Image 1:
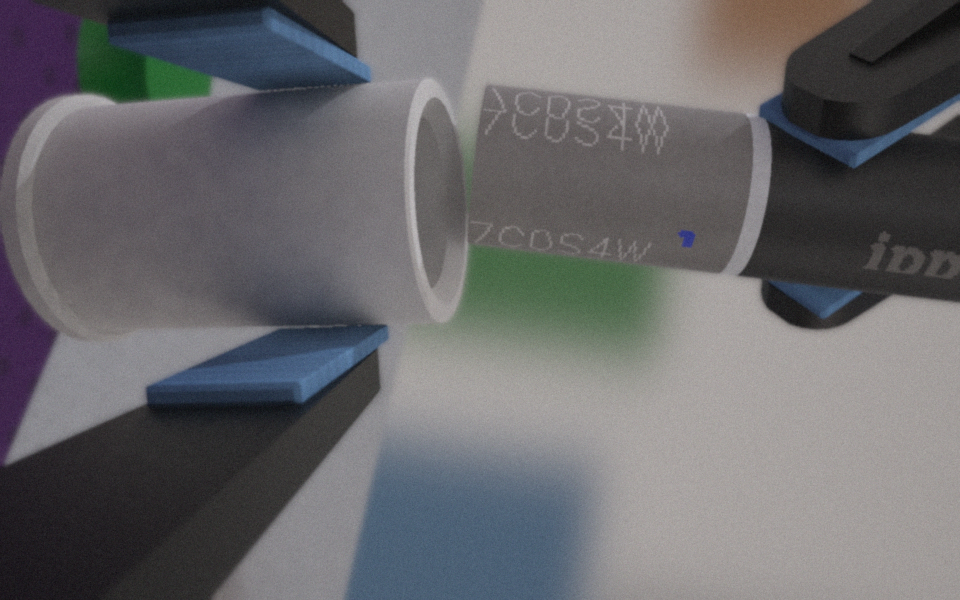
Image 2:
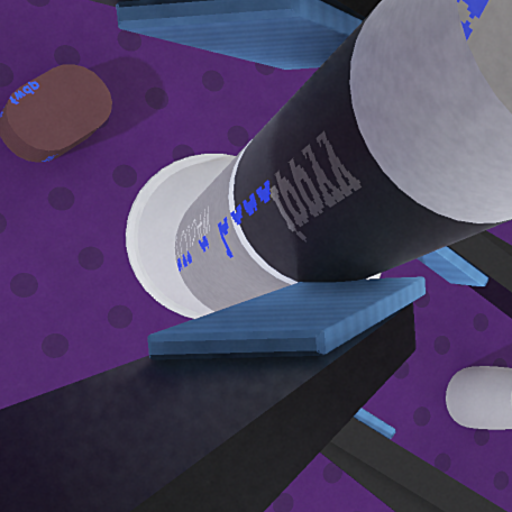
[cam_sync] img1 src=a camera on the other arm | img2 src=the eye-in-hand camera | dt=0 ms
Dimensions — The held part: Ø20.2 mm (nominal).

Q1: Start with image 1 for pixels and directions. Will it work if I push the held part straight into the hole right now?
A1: No. Swing the held part's rear end 10° toward the top of the picture and 8° nearer to the camera, pivoting on its tip. Move the held part 4.3 mm toward the bottom of the picture and 6.6 mm nearer to the camera. Then guide it straight in.
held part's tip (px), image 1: (477, 165)
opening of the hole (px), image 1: (442, 202)
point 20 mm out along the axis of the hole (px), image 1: (610, 193)
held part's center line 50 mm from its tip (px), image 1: (875, 211)
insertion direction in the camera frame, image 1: [-0.98, 0.03, 0.20]
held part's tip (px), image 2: (249, 250)
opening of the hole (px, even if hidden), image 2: (296, 249)
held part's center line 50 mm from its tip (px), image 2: (378, 162)
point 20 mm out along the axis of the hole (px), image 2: (345, 256)
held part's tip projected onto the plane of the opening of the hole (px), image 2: (243, 249)
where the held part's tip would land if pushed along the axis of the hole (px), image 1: (453, 166)

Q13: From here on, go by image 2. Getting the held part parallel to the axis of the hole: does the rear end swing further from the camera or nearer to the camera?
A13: further

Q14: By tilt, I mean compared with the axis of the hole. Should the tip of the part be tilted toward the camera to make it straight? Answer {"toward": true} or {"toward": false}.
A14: {"toward": true}
